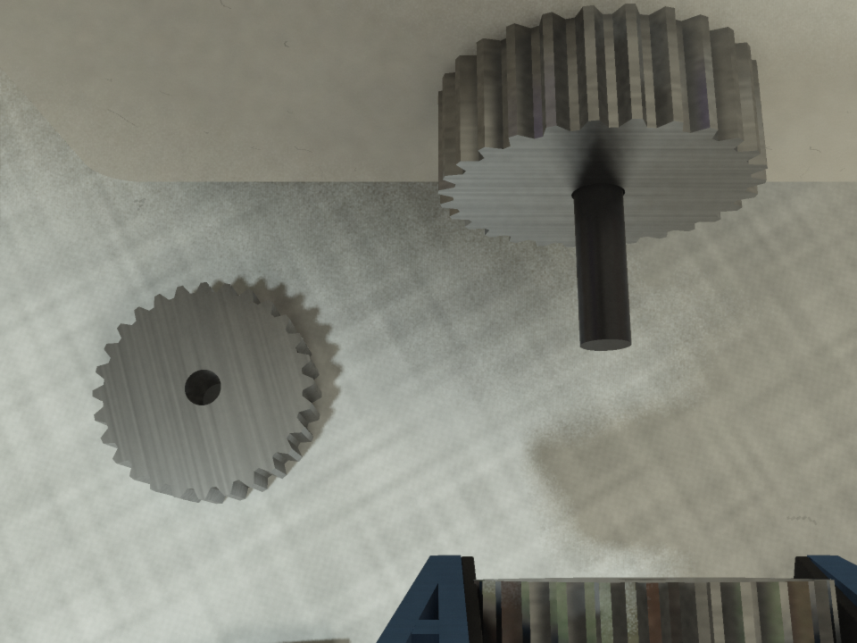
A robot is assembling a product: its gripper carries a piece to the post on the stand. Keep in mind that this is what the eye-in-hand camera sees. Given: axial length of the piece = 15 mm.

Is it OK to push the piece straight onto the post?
No. Shift the piece 4 mm left and 4 mm to the near side. Then guide it straight on.
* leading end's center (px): (646, 579)
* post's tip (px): (605, 345)
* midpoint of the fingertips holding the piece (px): (633, 572)
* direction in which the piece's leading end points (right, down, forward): [0.00, -0.97, 0.26]
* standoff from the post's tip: 29 mm
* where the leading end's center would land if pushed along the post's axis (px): (633, 351)
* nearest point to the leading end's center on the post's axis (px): (617, 580)
